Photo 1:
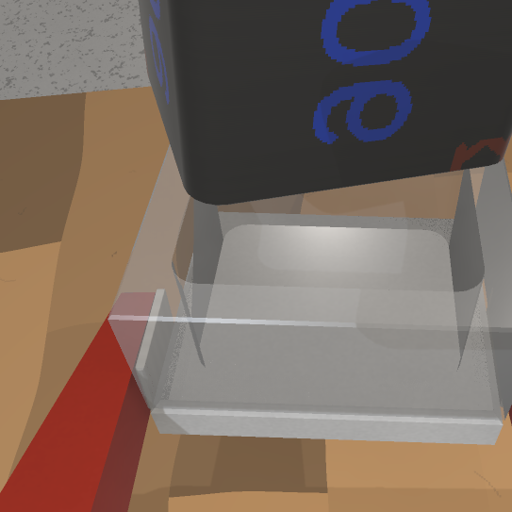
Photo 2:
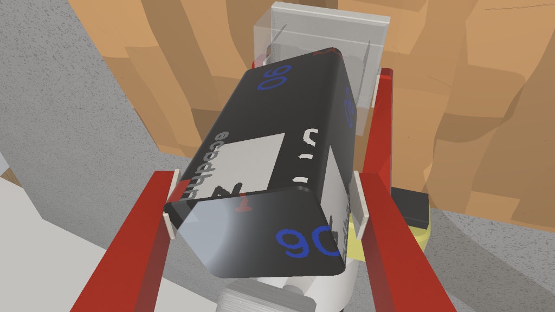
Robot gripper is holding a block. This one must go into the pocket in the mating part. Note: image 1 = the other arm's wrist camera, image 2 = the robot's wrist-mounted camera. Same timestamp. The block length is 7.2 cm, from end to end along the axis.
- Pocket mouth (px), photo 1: (332, 201)
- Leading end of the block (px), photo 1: (321, 112)
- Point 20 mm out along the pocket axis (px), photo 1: (331, 71)
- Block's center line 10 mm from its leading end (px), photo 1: (329, 36)
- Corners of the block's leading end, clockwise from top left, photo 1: (147, 64), (407, 46), (509, 163), (195, 209)
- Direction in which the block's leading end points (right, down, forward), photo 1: [-0.12, 0.68, 0.72]
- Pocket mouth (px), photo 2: (311, 84)
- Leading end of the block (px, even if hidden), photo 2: (300, 94)
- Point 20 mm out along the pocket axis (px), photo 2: (298, 111)
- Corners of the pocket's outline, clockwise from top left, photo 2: (266, 41), (365, 57), (352, 124), (266, 107)
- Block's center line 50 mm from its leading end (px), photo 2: (273, 179)
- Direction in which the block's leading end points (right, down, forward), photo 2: [0.21, -0.63, 0.74]
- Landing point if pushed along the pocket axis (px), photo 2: (308, 78)
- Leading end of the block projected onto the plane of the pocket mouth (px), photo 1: (323, 188)
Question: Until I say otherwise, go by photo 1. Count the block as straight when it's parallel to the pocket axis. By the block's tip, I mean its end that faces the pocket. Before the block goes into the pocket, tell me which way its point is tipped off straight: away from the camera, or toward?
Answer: Toward
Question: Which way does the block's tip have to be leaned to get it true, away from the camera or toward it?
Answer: Away
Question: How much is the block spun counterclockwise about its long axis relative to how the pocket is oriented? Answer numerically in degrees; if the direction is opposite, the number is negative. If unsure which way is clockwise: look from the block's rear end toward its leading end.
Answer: 23
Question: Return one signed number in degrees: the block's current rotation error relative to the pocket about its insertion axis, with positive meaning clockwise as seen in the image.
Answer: -23
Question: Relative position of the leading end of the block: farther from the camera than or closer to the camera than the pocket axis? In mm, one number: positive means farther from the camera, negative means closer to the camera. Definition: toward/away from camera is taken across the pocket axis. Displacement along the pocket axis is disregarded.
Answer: 2.7
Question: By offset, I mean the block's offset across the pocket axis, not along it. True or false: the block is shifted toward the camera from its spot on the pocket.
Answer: False
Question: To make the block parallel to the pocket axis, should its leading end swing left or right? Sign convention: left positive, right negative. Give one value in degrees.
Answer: -6
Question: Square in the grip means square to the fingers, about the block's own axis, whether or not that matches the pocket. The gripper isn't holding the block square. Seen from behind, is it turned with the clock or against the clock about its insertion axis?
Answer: It's turned against the clock.
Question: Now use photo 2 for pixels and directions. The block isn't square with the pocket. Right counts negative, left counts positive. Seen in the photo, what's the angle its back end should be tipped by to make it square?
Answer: 5°
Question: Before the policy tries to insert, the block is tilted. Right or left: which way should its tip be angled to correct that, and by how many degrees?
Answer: Right, 5 degrees
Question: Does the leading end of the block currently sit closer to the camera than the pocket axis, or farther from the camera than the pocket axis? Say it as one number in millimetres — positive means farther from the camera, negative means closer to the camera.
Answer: -2.1
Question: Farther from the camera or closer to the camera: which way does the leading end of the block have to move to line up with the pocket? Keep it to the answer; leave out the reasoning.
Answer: Farther
